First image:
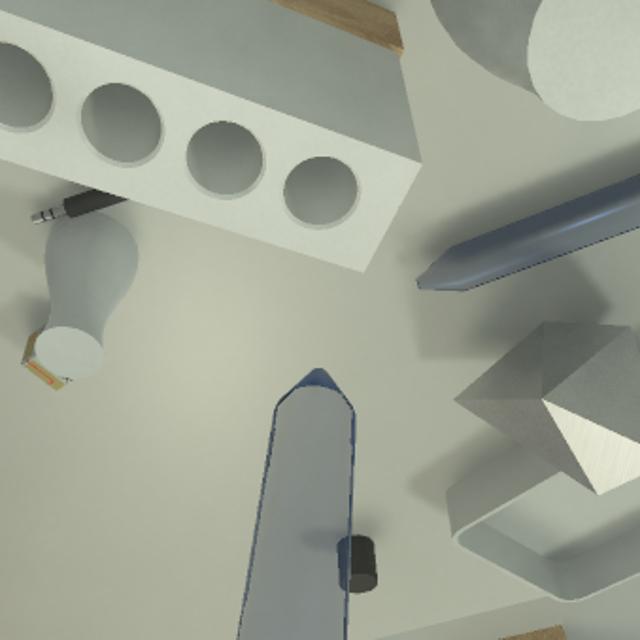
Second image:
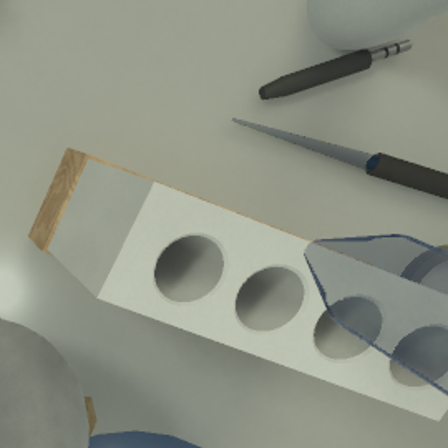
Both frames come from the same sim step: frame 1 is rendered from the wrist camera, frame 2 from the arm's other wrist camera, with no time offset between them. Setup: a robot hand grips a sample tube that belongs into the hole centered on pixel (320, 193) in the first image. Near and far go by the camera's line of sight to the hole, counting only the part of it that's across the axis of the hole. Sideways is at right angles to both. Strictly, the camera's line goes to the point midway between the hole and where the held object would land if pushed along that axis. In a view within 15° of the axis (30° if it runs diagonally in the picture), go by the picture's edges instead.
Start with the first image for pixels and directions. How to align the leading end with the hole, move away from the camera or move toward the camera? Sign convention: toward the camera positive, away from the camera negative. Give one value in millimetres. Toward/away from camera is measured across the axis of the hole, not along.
14.9
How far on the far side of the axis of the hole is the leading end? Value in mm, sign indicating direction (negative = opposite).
14.9
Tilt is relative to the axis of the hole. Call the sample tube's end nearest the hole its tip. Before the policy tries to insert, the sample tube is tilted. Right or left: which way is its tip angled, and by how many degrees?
Right, 5.1 degrees
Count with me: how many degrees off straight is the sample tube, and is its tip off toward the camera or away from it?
8.4 degrees, away from the camera.
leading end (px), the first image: (319, 375)
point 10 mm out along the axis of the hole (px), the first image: (322, 218)
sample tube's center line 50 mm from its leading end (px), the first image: (300, 552)
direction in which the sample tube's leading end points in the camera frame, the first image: [0.10, -0.70, 0.70]
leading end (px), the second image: (315, 250)
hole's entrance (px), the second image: (190, 270)
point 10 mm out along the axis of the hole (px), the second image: (208, 281)
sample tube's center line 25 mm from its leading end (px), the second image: (426, 310)
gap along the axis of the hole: 44.4 mm
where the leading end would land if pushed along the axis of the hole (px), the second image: (205, 209)
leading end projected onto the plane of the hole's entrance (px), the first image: (312, 250)
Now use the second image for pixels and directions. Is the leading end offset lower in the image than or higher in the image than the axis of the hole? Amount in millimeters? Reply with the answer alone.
higher, 14.3 mm
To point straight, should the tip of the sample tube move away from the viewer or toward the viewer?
away
